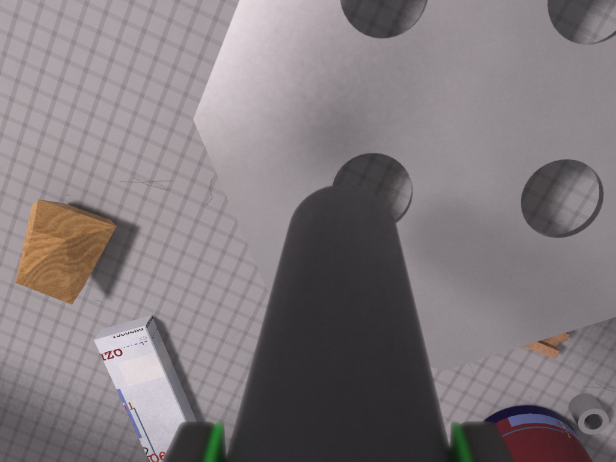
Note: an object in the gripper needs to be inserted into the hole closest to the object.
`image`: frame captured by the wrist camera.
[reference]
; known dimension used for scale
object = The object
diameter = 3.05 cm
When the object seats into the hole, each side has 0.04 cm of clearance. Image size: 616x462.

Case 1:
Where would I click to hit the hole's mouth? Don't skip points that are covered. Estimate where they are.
(372, 192)
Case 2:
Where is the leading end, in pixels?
(342, 237)
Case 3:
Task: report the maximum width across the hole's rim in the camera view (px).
81 px
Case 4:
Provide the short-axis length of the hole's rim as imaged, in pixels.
77 px
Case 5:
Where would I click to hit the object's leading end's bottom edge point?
(341, 288)
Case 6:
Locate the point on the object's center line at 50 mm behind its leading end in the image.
(341, 316)
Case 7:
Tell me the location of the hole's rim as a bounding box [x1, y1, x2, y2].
[331, 153, 412, 231]
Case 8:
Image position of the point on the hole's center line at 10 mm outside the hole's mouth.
(373, 199)
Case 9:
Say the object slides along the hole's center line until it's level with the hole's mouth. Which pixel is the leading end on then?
(338, 175)
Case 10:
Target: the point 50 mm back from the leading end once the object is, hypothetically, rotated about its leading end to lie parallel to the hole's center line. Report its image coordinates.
(347, 316)
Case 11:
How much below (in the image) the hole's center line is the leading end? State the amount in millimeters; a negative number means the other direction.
-6.7
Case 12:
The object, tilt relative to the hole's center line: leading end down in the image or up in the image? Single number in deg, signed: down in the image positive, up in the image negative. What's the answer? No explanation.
0
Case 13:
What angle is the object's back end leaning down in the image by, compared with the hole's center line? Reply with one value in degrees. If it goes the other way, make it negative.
0
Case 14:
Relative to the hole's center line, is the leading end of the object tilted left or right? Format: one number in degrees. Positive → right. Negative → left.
1
